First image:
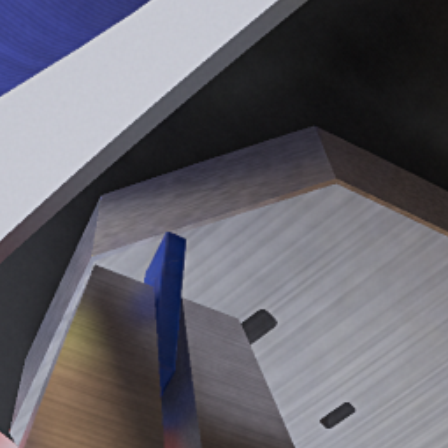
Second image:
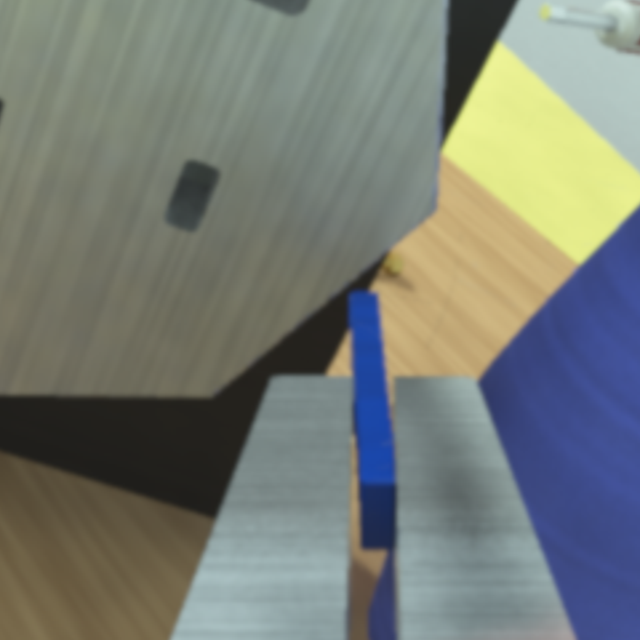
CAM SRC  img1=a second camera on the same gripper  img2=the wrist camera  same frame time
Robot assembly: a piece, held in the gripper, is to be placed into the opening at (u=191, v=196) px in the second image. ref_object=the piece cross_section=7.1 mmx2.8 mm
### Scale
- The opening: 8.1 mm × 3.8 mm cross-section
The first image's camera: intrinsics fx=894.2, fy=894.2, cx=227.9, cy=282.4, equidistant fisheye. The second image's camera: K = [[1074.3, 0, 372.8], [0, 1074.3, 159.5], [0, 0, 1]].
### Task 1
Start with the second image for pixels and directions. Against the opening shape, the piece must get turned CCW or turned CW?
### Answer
CW

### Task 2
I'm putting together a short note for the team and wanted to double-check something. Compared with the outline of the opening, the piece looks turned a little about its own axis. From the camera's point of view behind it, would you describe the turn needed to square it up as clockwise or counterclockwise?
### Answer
Clockwise

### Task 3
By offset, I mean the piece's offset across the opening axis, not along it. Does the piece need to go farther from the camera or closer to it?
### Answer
Closer to the camera, by 7.0 mm.

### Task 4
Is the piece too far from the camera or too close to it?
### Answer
Too far from the camera, by 7.0 mm.

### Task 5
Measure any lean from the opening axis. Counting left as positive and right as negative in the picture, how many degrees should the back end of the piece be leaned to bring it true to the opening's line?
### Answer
2.4°

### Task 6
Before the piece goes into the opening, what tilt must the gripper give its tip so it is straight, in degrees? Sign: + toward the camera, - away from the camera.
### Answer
+2.7°

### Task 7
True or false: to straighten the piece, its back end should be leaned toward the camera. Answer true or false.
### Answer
false

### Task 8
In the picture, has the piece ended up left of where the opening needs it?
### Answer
No
